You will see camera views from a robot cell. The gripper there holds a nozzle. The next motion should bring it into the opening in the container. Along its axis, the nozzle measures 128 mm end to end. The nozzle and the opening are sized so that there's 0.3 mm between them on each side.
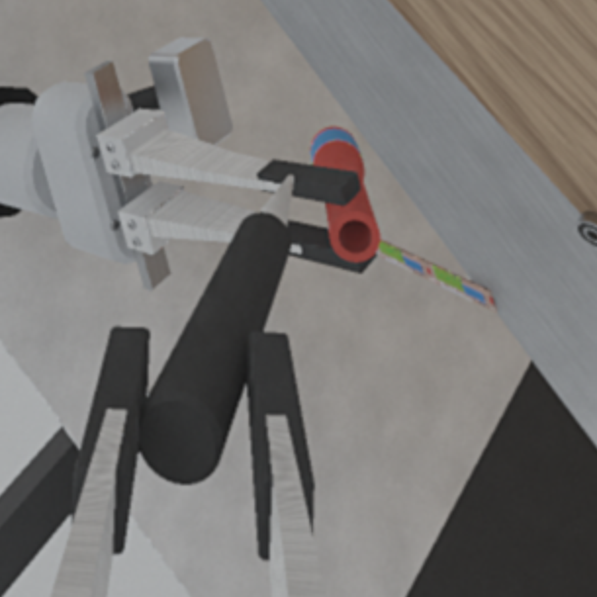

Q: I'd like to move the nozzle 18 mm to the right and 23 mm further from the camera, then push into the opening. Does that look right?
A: Not yet. Tilt the nozzle's tail end 9° to the right, pivoting on its tip. Then make that move, and slide it straight in.
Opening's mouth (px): x=355, y=236
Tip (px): x=290, y=178
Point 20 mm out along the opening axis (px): x=362, y=264
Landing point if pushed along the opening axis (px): x=290, y=172
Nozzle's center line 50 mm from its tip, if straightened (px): x=293, y=244
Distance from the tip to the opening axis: 29 mm
